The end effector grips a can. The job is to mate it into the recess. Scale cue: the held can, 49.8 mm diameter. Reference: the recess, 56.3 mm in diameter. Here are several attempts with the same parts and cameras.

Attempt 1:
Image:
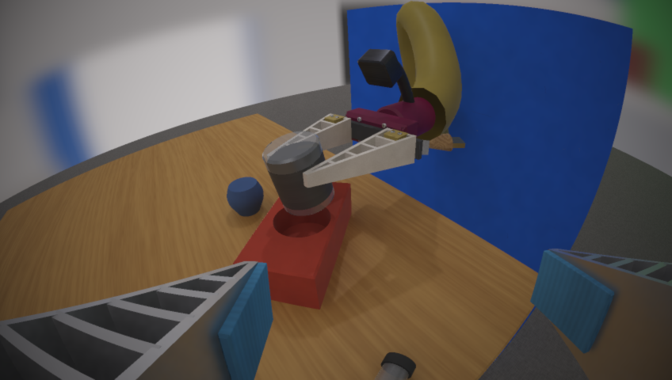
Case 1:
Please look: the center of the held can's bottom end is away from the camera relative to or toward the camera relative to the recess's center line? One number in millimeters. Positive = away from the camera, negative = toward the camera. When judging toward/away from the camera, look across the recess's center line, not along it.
+5.0

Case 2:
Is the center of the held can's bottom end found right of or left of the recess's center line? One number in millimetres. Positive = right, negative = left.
+9.6

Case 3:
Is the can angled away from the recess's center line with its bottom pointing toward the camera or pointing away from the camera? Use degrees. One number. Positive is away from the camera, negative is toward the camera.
+6

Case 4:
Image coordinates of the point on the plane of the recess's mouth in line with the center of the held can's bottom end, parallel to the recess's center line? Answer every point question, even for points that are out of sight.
(311, 213)

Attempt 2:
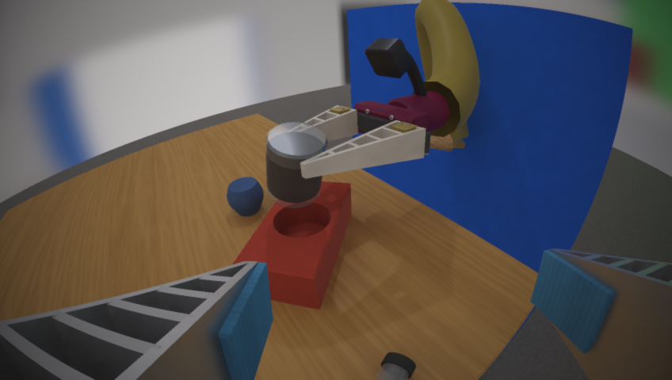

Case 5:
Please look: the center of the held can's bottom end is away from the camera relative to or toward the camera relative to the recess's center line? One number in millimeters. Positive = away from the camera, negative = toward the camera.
+10.0

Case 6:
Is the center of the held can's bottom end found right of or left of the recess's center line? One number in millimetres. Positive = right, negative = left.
-3.4

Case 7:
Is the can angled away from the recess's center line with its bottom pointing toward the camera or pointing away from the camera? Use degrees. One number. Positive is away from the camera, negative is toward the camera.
+17

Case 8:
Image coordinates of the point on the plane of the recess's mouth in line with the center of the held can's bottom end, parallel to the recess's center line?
(297, 213)

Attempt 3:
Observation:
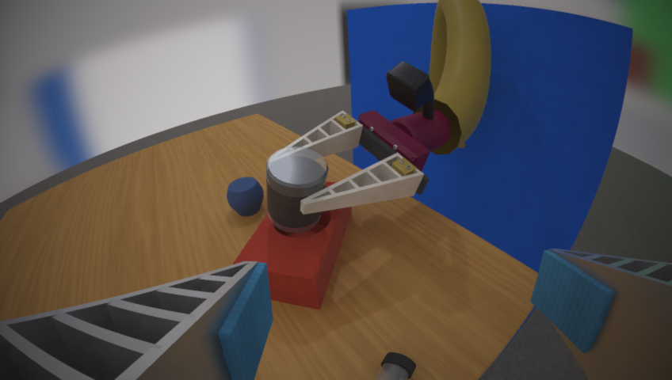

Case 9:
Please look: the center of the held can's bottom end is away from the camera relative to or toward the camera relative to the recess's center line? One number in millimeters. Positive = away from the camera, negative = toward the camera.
-1.1

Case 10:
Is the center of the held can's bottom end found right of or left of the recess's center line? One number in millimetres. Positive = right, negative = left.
-6.1

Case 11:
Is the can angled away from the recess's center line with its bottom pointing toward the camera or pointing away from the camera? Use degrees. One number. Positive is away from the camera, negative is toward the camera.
+16

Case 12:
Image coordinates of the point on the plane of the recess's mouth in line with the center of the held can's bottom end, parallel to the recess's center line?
(295, 220)

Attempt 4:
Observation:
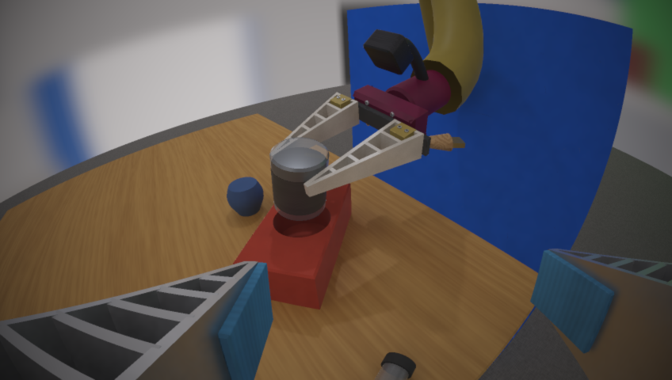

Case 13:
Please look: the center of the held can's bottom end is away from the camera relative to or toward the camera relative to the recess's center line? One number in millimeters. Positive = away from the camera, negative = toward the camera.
+9.4

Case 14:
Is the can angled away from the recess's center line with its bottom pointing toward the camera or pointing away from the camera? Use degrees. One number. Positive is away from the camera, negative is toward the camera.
+12

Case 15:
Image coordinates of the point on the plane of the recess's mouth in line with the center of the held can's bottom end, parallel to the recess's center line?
(301, 212)

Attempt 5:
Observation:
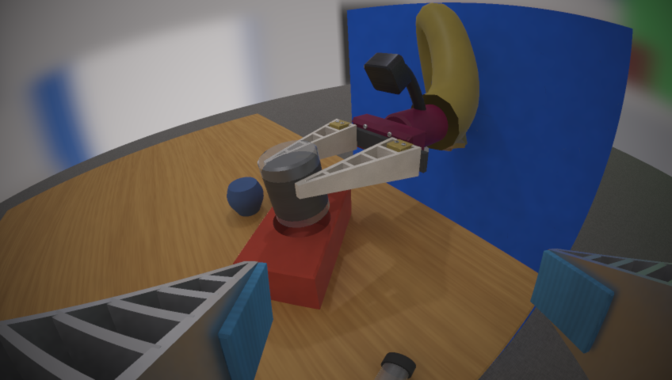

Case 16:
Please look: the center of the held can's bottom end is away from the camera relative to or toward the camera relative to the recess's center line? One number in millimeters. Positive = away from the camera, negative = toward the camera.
-7.7

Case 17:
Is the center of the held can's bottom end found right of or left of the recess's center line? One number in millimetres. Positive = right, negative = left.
+2.4

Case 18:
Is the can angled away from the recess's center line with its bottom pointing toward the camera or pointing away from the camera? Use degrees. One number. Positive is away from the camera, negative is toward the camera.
+2

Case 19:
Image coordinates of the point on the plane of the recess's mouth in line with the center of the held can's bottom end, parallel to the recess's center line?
(304, 222)

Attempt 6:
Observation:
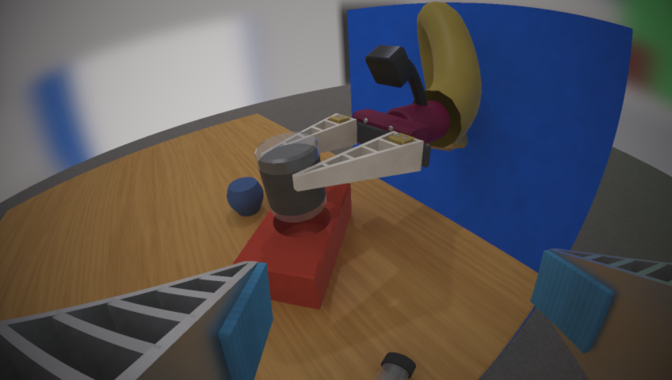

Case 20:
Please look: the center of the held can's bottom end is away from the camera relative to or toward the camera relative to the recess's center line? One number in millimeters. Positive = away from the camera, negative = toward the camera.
-11.4

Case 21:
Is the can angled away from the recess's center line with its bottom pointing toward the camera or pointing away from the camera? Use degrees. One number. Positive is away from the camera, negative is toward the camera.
+4

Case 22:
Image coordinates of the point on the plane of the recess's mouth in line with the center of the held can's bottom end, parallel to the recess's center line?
(302, 225)

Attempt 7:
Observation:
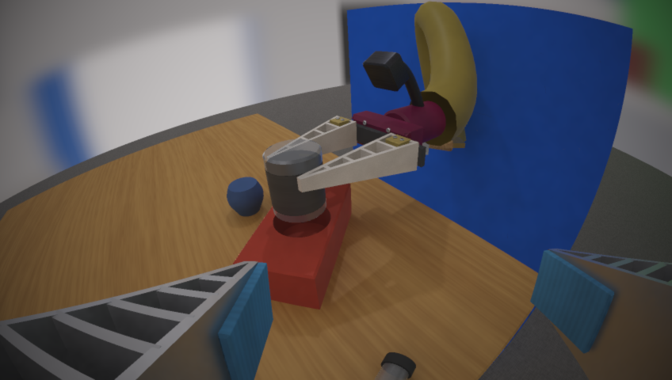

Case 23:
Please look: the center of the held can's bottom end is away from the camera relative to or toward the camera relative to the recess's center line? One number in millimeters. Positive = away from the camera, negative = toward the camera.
0.0

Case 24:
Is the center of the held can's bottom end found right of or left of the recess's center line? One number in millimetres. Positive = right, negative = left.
0.0

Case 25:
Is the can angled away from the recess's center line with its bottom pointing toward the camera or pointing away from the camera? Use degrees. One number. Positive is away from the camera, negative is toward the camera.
0

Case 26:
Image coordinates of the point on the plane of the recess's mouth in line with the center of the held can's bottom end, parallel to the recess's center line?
(301, 218)

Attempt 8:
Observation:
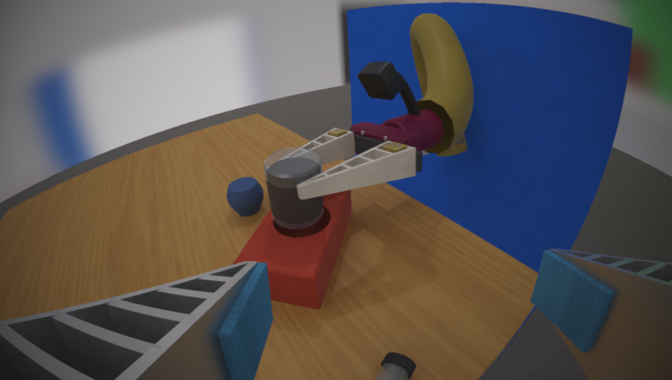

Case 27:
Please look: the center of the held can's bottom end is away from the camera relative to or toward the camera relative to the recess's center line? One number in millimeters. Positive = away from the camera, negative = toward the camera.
+6.3

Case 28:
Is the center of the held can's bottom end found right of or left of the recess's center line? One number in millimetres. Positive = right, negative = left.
-3.0

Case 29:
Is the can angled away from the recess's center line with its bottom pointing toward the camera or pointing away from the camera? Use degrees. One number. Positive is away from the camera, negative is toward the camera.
+6

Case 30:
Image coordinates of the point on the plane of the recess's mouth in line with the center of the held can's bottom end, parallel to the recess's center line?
(298, 215)
